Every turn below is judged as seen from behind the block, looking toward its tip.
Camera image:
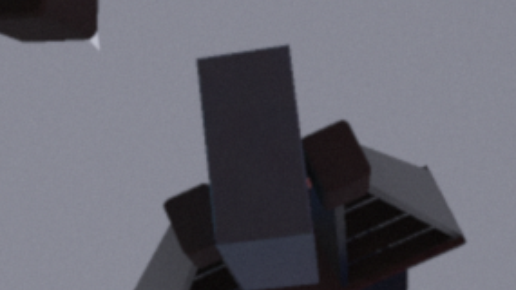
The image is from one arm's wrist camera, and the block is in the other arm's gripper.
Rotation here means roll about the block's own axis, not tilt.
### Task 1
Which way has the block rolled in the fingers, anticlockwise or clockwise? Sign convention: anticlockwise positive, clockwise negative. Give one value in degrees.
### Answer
18

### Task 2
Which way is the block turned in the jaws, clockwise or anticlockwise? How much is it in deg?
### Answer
Anticlockwise, 18°
